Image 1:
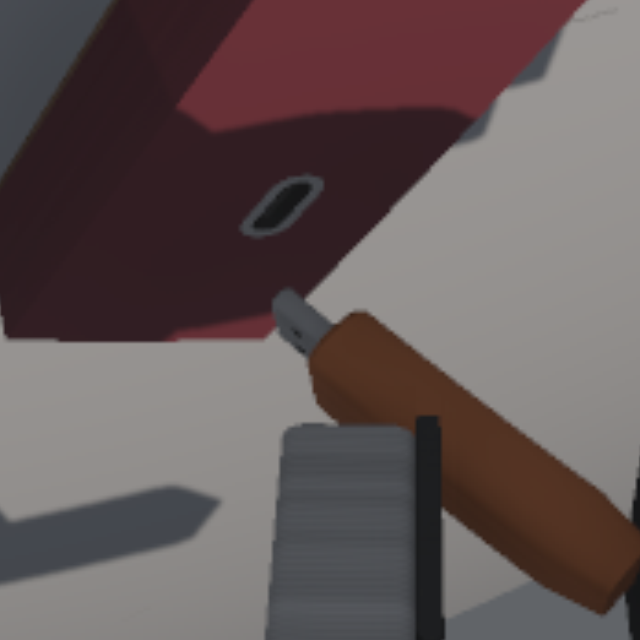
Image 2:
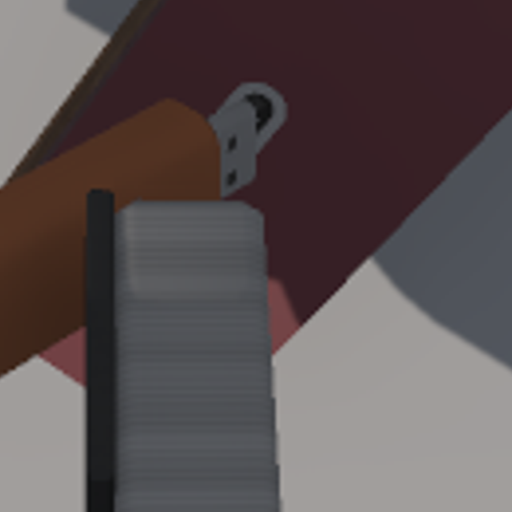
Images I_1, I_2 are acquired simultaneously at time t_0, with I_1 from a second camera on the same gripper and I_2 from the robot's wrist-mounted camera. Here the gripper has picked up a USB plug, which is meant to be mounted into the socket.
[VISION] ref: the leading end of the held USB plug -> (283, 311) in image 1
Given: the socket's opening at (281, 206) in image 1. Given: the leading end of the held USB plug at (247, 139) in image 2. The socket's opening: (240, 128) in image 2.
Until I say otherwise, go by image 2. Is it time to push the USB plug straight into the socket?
Not yet. Tilt the USB plug's rear end 28° right and 14° towards the camera, pivoting on its leading end. Turn it 31° clockwise, as seen from its rear end. Shift the USB plug 1.0 mm left and 4.8 mm away from the camera. Then slide it straight in.
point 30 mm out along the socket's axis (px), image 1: (375, 503)
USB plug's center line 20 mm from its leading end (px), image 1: (446, 444)
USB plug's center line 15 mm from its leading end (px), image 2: (120, 213)
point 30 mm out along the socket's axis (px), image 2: (152, 319)
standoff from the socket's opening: 8.5 mm
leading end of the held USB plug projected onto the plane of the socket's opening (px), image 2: (268, 93)
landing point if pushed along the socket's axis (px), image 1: (259, 232)
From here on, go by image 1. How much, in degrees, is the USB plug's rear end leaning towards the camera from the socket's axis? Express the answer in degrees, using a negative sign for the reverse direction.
2
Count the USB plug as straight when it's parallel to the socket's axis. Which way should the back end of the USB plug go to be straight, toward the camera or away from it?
Away from the camera, by 2°.
